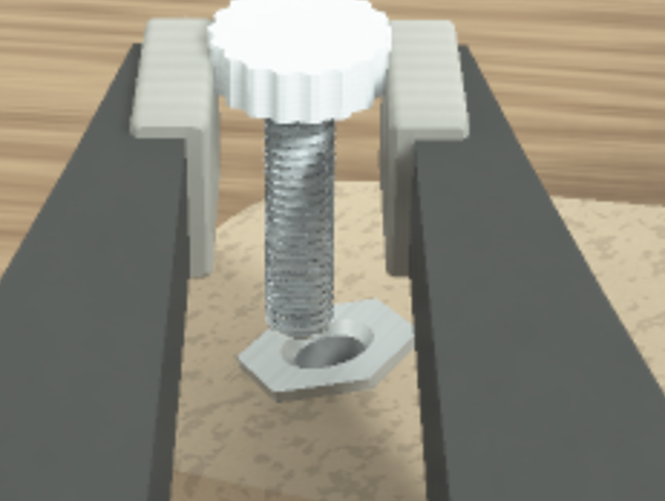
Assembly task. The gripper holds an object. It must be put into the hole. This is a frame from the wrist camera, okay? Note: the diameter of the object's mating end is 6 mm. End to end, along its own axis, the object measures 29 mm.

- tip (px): [299, 320]
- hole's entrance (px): [327, 343]
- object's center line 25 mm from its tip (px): [300, 72]
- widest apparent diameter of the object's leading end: 66 px
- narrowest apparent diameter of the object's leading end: 40 px
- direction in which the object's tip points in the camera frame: [-0.01, 0.84, 0.54]
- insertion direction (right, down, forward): [0.20, 0.90, 0.39]
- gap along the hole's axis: 5.1 mm
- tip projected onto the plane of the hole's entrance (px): [311, 370]
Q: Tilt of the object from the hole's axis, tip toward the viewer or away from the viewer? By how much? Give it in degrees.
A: away, 11°
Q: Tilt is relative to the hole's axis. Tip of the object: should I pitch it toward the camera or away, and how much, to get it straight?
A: Toward, 11°
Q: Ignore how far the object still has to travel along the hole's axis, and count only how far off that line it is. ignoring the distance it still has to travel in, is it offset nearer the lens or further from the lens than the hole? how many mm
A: nearer the lens, 4.2 mm
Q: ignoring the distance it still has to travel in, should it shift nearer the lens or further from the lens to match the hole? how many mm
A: further from the lens, 4.2 mm
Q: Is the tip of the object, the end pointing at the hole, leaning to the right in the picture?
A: No
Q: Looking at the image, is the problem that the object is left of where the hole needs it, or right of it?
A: It's left of it.
